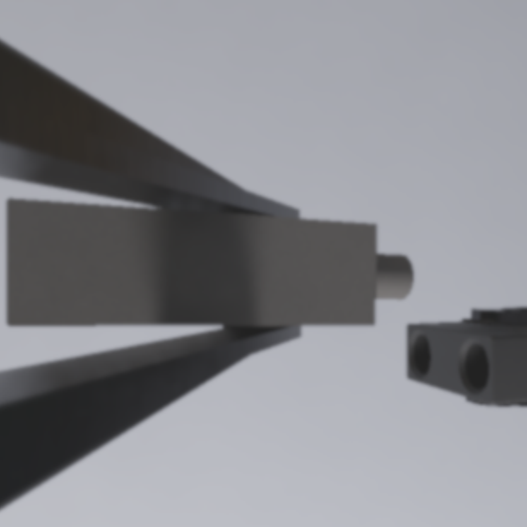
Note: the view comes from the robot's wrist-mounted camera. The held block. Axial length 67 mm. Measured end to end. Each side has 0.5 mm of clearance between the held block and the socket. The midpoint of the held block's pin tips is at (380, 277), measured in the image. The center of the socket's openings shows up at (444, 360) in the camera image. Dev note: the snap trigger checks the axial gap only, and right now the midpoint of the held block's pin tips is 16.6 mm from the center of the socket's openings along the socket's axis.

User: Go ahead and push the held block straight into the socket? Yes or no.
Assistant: No. Swing the held block's back end 2° toward the bottom of the picture, pivoting on its tip. Move the held block 18.7 mm toward the bottom of the picture and 3.3 mm to the far side. Then push it straight in.

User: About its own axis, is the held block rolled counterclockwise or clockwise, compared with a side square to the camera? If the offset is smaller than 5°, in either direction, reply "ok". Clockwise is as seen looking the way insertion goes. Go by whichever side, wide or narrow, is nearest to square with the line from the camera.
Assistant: ok

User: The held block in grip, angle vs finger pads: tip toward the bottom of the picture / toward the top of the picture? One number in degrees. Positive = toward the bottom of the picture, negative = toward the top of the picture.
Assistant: 2
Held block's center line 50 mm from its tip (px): (127, 269)
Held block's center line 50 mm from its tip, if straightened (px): (127, 279)
